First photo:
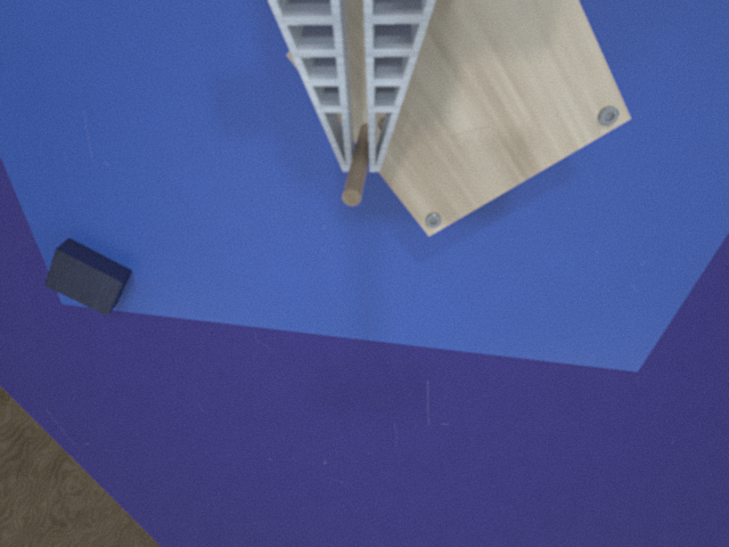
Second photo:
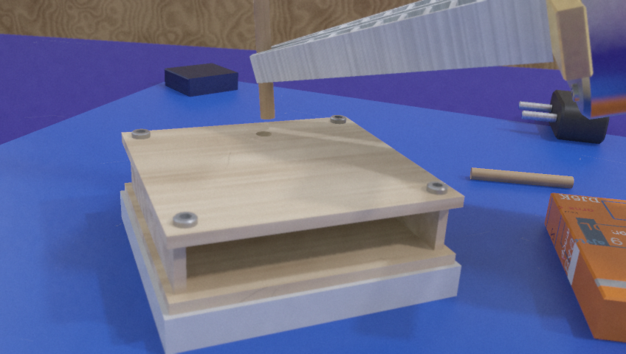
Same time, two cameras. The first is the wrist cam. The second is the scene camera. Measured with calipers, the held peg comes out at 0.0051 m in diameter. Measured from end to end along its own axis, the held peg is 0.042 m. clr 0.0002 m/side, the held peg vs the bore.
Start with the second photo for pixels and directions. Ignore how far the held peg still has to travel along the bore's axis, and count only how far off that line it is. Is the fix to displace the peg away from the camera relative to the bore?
No

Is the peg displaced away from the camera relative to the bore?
Yes

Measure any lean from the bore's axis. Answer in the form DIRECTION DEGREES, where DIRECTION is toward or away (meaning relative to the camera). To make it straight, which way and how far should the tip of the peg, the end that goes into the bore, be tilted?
away 3.1

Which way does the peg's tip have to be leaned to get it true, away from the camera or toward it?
Away

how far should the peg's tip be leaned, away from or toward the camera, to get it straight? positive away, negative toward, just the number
+3.1°

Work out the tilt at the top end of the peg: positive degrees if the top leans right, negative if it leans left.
-4.8°

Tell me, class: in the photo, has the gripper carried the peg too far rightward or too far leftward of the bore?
It has carried it too far rightward.

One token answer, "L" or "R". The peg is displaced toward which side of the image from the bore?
R

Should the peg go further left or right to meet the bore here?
left
